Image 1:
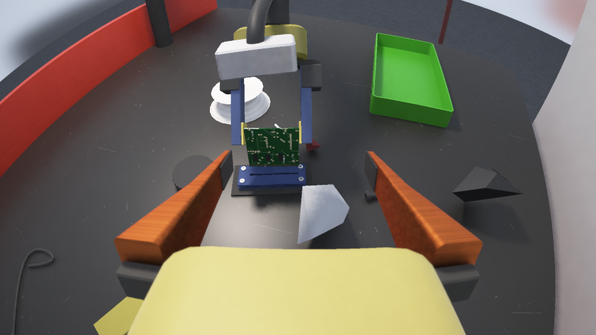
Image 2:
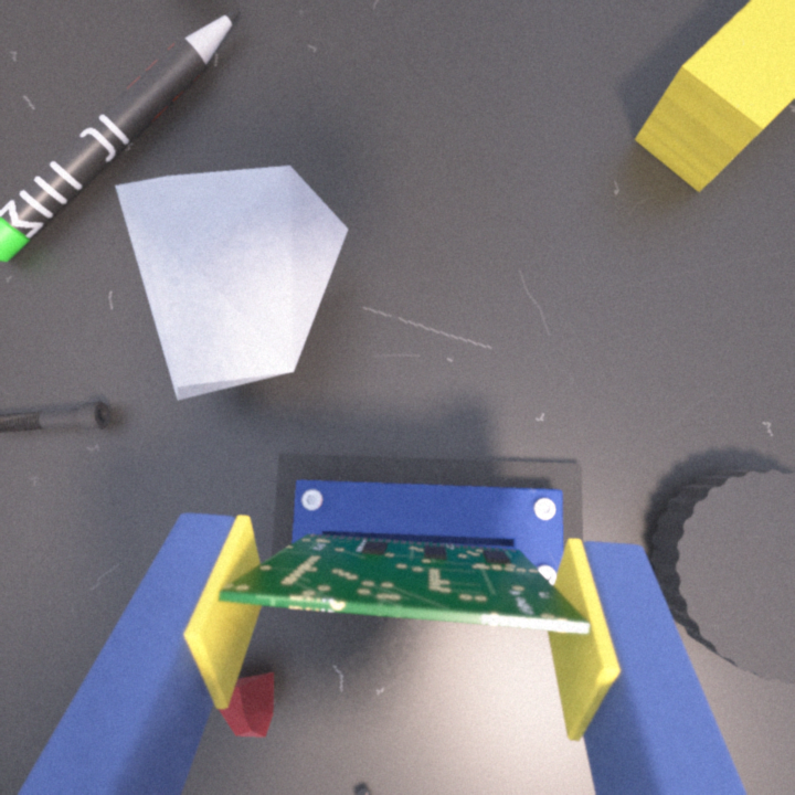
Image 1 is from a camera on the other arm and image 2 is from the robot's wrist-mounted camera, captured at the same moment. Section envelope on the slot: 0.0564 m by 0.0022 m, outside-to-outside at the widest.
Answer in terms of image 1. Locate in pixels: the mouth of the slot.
x=273, y=173
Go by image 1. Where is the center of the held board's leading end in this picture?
x=274, y=166
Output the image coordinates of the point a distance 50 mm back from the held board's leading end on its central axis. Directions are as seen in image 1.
x=271, y=132
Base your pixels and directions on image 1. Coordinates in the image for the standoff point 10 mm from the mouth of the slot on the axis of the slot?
x=273, y=168
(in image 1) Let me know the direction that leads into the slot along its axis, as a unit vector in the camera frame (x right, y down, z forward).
[0.02, 0.66, 0.75]
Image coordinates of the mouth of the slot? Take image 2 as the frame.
x=416, y=539
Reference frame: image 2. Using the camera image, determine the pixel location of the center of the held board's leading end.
x=411, y=544
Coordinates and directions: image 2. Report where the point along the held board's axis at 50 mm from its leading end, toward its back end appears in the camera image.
x=400, y=601
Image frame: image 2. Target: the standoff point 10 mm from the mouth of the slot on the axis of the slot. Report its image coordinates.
x=416, y=544
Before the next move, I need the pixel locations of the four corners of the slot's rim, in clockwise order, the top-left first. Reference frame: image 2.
x=322, y=531, x=513, y=539, x=513, y=547, x=321, y=538
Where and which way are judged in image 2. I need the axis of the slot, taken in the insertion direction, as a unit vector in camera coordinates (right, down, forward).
[0.05, 0.15, 0.99]
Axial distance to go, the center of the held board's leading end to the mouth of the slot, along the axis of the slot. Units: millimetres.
14 mm
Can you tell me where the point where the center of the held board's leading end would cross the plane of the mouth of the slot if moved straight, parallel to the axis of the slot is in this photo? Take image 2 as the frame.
x=412, y=537
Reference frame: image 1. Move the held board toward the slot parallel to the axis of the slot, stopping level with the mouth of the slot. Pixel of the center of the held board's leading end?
x=275, y=173
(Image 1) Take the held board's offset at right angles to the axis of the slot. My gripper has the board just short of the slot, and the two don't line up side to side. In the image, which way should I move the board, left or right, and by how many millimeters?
Left, 1 mm
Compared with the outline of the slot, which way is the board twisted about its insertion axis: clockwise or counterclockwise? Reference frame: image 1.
It's twisted clockwise.
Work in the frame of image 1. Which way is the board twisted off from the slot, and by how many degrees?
Clockwise, 2°
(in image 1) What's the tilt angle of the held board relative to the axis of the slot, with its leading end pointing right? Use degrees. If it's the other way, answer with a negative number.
-1
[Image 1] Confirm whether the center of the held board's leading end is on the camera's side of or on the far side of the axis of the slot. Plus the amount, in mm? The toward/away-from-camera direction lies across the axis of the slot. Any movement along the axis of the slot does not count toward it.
Camera's side, 1 mm
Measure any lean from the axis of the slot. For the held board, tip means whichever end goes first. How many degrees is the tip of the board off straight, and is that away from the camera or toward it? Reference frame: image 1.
2°, toward the camera
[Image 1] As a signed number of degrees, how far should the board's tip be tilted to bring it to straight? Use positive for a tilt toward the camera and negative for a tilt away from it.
-2°
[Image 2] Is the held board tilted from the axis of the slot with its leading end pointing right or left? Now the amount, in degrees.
Right, 1°
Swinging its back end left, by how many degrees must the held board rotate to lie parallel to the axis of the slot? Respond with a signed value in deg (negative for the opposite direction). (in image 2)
-1
